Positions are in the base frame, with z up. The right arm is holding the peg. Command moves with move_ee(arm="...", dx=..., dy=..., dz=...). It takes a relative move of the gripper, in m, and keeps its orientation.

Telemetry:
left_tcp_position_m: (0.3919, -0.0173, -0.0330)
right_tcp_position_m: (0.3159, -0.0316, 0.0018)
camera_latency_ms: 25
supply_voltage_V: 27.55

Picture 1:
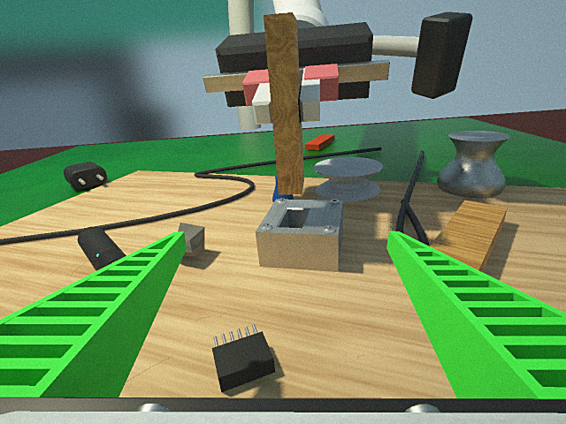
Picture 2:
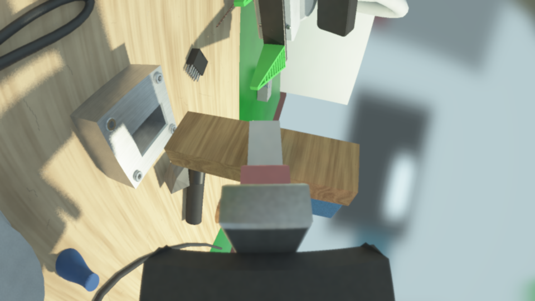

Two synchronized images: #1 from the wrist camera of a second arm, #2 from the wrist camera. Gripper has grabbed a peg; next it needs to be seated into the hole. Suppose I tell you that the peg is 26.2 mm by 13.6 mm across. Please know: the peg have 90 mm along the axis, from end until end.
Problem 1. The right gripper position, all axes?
(0.3159, -0.0316, 0.0018)
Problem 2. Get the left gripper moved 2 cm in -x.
move_ee(arm="left", dx=-0.0200, dy=0.0000, dz=0.0000)
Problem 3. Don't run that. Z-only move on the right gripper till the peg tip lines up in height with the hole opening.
move_ee(arm="right", dx=0.0000, dy=0.0000, dz=-0.0203)
